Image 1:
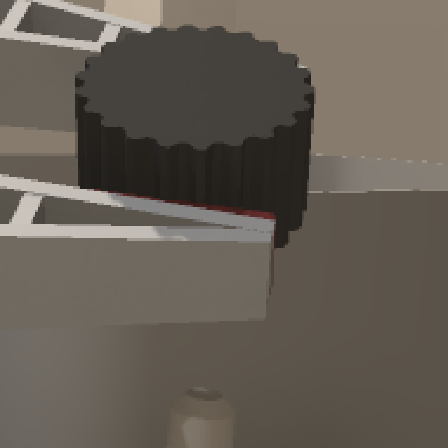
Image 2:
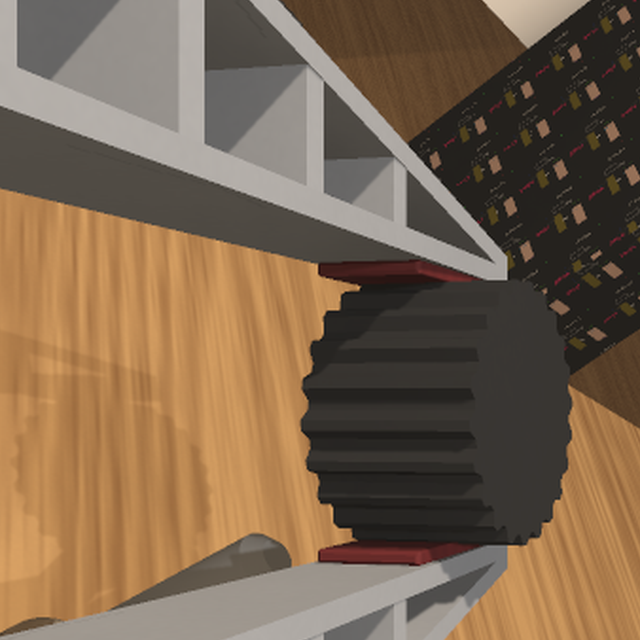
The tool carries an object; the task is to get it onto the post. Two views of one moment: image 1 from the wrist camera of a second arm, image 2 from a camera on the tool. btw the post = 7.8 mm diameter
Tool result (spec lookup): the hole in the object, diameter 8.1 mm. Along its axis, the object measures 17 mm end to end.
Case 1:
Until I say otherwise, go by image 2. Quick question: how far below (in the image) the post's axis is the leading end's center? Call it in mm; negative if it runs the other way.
-8.7

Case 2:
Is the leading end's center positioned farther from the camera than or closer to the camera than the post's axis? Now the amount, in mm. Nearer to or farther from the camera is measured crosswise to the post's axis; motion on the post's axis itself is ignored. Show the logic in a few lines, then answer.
Image 2: leading end at (379, 412), post at (277, 556)
Image 1: leading end at (191, 199), post at (204, 394)
Let g be the gap along the axis, d the offset away from image 2's camera, and s the offset downward in image 2
s ≈ -8.7 mm
In image 2 it looks 15.7 mm out along the axis: 0.81 g + 0.58 d + 0.03 s = 15.7
In image 1 it looks -3.5 mm across the axis (right is positive): 0.99 d + 0.1 s = -3.5
Solving: g = 21.6 mm, d = -2.7 mm
Answer: 2.7 mm closer

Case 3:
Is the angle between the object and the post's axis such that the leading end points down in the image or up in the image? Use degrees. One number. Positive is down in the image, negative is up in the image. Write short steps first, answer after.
Leading end at (379, 412)
10 mm back along its center line: (466, 412)
If it were straight, that would be at (455, 370)
The difference has a component of 42.0 px down in the image
At about 9.47 px/mm, that's 42.0 / 9.47 = 4.4 mm
Its back end leans asin(4.4 / 10) = 26° that way, so its leading end points up in the image
Answer: -26
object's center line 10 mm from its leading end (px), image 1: (192, 131)
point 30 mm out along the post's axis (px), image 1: (224, 142)
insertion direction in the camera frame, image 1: [-0.07, 1.00, 0.06]
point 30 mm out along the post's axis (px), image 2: (493, 442)
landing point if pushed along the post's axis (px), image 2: (222, 499)
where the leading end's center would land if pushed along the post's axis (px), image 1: (177, 369)
